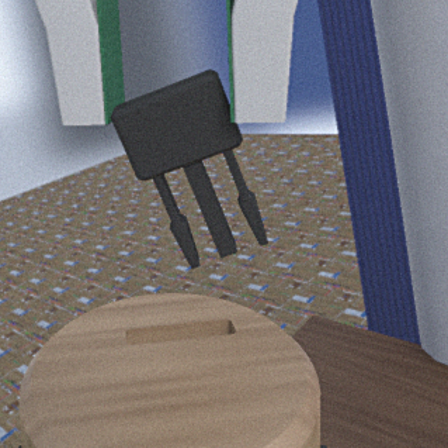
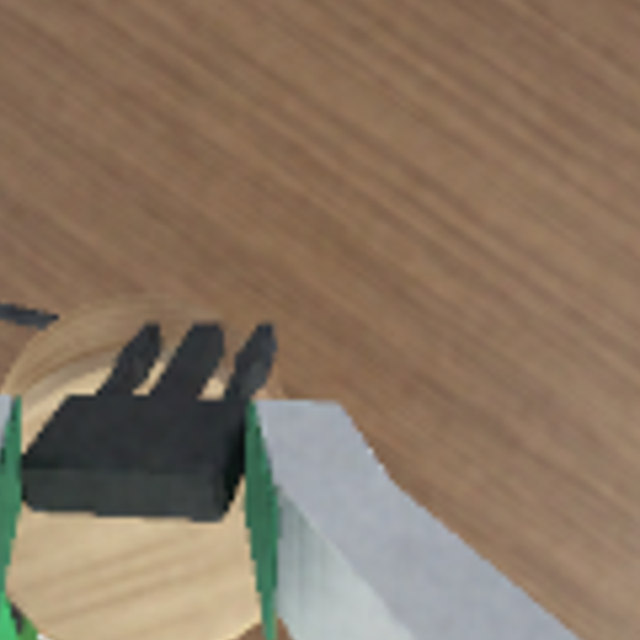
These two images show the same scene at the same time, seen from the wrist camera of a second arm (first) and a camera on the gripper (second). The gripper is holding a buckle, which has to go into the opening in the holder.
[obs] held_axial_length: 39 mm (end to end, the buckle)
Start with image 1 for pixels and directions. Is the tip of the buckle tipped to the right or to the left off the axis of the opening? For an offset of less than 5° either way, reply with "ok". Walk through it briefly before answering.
Tip at (228, 251)
30 mm back along its center line: (178, 129)
If it were straight, that would be at (226, 115)
The difference has a component of 48.7 px to the left
At about 4.76 px/mm, that's 48.7 / 4.76 = 10.2 mm
Its tail end leans asin(10.2 / 30) = 20° that way, so its tip points to the right
So: Right
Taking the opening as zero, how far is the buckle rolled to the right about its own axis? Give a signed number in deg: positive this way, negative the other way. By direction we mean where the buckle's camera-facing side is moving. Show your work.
Across its tip, its midline runs from (191, 264) to (267, 238)
Matched to the opening, that would run from (192, 268) to (265, 234)
So it's rolled about 12° to the left
So: -12
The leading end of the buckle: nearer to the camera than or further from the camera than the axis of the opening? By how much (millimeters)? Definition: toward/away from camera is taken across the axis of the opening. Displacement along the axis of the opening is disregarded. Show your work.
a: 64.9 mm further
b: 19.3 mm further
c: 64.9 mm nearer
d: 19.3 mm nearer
Image 1: tip at (228, 251), opening at (180, 331)
Image 2: tip at (210, 336), opening at (150, 459)
Let g be the gap along the axis, d the offset away from image 1's camera, and s the offset to the right in image 1
s ≈ 10.0 mm
In image 1 it looks 15.8 mm out along the axis: 0.86 g + 0.52 d - 0.03 s = 15.8
In image 2 it looks -15.5 mm out along the axis: 0.38 g - 0.92 d - 0.04 s = -15.5
Solving: g = 7.0 mm, d = 19.3 mm
So: b
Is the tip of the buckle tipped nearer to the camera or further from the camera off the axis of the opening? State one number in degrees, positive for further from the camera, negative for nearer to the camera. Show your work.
If it were straight, the buckle would be seen about 67° from end-on
It's seen about 60° from end-on
Its tail end leans 67 - 60 = 7° nearer to the camera, so its tip points further from the camera
So: 7
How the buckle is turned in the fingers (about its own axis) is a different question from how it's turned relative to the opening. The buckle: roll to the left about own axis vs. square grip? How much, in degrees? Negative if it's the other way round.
-10
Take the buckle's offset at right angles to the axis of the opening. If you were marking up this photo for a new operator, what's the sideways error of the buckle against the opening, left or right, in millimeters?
Right, 10.0 mm
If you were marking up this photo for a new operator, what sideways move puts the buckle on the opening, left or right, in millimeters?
Left, 10.0 mm
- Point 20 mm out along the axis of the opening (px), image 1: (177, 227)
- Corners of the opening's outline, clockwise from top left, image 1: (125, 329), (230, 318), (237, 333), (127, 345)
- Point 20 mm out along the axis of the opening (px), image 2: (155, 520)
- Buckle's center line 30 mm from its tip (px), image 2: (141, 450)
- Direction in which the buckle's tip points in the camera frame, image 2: [0.33, -0.38, 0.86]
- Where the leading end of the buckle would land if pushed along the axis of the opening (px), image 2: (206, 321)
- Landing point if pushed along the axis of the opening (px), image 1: (229, 282)
